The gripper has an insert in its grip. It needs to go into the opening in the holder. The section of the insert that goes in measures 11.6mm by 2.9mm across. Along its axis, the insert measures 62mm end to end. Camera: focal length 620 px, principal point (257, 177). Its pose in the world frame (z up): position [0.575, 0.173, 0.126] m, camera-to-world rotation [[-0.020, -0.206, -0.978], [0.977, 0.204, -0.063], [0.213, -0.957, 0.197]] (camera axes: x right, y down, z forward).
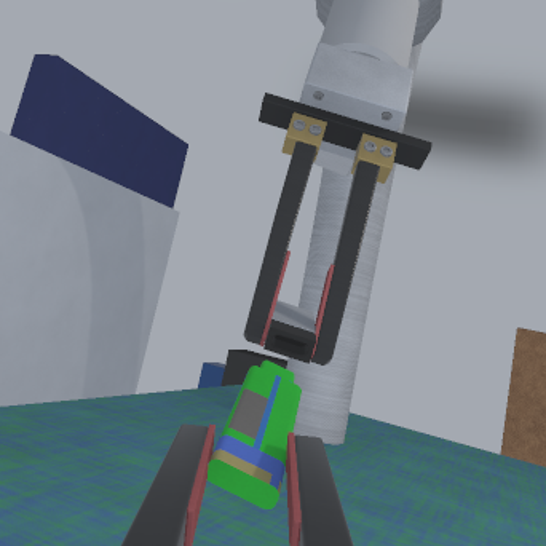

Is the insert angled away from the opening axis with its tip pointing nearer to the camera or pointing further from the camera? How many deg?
nearer, 6 degrees

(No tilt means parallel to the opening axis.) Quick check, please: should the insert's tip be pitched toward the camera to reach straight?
No

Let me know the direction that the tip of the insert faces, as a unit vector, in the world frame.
[-0.94, 0.08, 0.34]

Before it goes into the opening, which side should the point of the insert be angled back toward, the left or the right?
It should be angled back toward the left.

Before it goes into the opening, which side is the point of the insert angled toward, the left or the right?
It's angled toward the right.

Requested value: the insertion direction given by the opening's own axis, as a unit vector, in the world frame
[-0.97, 0.00, 0.24]

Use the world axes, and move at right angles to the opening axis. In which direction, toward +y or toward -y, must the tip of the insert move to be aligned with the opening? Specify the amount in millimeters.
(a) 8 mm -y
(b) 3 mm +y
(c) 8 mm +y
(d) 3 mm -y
b

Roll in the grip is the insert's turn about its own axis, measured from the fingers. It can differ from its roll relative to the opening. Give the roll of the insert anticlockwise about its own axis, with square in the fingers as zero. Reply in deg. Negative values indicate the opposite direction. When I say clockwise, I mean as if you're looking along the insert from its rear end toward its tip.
-18

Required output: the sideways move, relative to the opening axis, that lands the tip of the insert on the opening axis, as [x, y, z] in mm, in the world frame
[0.4, 3.0, 1.5]

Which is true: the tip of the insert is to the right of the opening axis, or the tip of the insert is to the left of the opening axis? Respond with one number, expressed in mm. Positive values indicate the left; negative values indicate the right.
+3

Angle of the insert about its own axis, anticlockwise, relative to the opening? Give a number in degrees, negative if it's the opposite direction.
-6

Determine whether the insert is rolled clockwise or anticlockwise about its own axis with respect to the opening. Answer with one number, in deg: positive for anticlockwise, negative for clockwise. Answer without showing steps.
-6

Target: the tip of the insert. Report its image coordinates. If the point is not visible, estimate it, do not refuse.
(278, 369)

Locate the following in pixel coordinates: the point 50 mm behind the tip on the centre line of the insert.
(250, 455)

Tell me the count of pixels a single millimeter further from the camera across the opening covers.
2.7

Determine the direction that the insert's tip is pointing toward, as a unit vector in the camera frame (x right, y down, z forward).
[0.17, -0.12, 0.98]

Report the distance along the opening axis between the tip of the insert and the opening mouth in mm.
23 mm

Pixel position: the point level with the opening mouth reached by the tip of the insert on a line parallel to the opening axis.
(280, 347)

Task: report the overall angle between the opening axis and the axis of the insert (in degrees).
8 degrees
